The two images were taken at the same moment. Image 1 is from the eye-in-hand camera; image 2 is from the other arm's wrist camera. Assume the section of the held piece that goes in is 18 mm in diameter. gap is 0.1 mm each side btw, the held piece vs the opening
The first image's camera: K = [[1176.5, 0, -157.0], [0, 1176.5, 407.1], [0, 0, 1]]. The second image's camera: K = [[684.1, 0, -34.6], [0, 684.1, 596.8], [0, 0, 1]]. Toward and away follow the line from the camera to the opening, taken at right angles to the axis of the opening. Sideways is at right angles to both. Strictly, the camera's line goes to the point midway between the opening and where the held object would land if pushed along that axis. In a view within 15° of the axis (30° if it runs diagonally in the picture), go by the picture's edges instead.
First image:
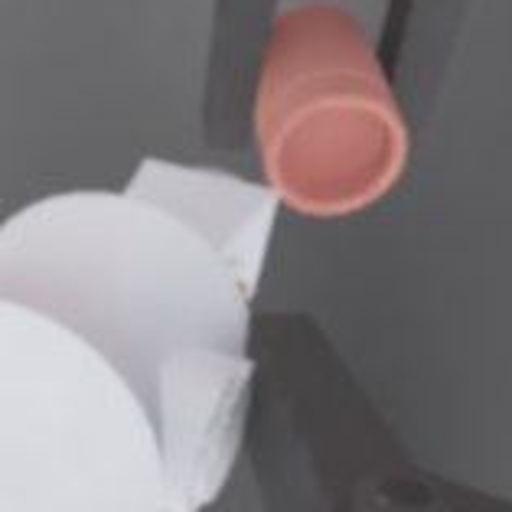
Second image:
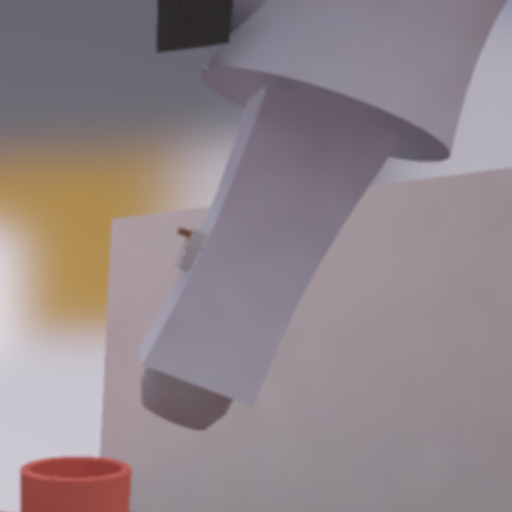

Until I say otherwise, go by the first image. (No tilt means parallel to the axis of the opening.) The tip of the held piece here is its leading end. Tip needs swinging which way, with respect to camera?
Toward the camera.
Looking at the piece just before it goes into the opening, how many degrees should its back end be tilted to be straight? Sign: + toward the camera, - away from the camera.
-14°
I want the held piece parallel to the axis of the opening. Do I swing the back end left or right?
Right
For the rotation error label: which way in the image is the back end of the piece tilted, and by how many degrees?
Left, 17°
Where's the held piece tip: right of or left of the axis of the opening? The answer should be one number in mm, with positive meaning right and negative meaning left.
-20
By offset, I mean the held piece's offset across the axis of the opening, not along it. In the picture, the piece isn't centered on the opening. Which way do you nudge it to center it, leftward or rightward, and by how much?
Rightward, 20 mm
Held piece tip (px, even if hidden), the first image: [213, 211]
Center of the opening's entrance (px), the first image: [335, 157]
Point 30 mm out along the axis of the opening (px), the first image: [361, 250]
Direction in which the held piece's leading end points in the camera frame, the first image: [0.53, -0.45, 0.72]
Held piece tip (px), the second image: [173, 414]
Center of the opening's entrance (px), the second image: [75, 466]
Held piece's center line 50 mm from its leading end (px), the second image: [317, 123]
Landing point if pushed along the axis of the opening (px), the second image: [170, 458]
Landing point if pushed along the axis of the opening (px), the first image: [211, 186]
